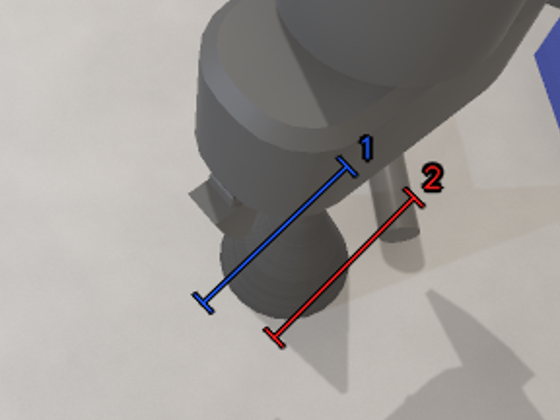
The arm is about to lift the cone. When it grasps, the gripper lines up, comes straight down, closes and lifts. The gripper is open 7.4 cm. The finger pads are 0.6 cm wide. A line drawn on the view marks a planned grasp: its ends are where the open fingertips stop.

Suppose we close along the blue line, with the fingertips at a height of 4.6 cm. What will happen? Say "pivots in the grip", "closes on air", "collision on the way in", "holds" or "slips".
holds
